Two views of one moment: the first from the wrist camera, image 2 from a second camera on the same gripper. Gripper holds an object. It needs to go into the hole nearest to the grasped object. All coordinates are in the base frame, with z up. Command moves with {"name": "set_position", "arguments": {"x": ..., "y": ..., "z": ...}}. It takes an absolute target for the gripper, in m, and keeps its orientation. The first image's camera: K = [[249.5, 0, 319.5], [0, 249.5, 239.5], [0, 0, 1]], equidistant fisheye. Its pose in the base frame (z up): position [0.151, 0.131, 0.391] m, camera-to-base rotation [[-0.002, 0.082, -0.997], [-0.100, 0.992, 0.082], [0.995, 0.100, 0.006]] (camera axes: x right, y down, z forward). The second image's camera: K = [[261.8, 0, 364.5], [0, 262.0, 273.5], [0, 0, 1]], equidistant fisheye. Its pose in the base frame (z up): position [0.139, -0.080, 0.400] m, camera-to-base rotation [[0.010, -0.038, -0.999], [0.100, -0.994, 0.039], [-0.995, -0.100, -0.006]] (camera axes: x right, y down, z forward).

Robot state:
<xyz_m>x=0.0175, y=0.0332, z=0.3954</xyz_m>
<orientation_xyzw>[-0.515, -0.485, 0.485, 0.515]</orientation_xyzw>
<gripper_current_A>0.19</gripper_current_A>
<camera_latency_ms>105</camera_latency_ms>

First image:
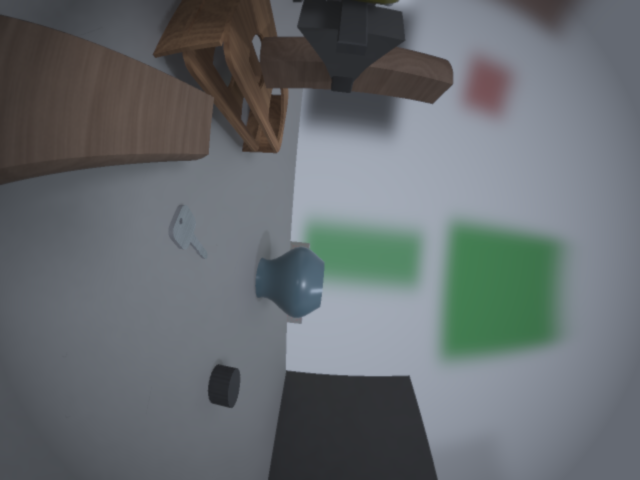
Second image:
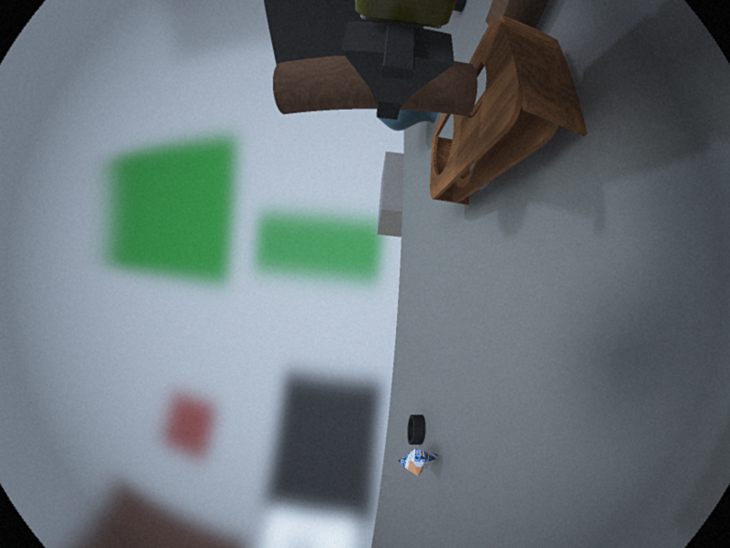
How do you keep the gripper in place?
{"name": "set_position", "arguments": {"x": 0.0175, "y": 0.0332, "z": 0.3954}}
